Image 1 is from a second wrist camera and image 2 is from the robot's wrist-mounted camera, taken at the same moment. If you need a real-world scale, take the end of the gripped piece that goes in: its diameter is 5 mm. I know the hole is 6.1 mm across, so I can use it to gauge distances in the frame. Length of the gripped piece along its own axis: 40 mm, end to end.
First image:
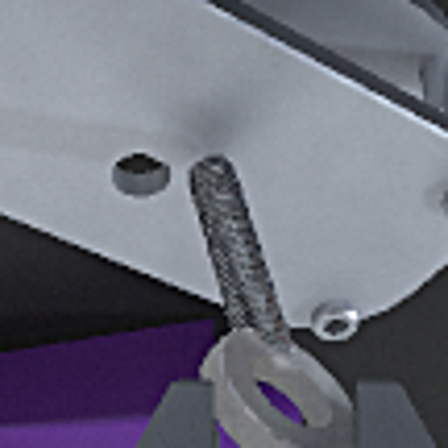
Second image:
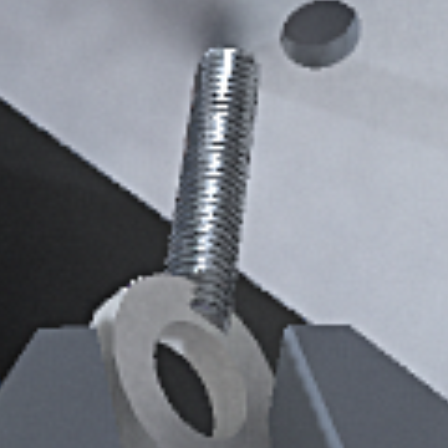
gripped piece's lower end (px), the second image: (228, 70)
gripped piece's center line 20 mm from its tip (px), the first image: (253, 308)
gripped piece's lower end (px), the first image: (211, 173)
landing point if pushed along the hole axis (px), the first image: (209, 156)

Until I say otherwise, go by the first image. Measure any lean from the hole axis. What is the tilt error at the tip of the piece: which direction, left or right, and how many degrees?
Left, 7°

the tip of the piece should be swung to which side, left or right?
right
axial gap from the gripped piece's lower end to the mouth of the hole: 2.4 mm
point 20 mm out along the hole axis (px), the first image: (152, 329)
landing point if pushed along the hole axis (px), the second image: (226, 53)

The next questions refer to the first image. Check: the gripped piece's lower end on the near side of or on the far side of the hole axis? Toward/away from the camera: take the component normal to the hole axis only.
near side
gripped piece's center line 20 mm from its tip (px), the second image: (203, 254)
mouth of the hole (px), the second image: (320, 34)

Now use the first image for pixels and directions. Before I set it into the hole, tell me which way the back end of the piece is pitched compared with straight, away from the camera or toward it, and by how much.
Toward the camera by 7°

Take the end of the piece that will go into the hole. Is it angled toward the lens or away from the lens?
Away from the lens
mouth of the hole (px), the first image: (141, 175)

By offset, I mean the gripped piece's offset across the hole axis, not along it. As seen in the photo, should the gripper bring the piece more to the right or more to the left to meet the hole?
It should bring it more to the left.

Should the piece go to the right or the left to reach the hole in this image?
The left
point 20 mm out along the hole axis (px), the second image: (350, 190)

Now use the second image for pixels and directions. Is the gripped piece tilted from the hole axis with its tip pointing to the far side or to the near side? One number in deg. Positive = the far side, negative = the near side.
-5
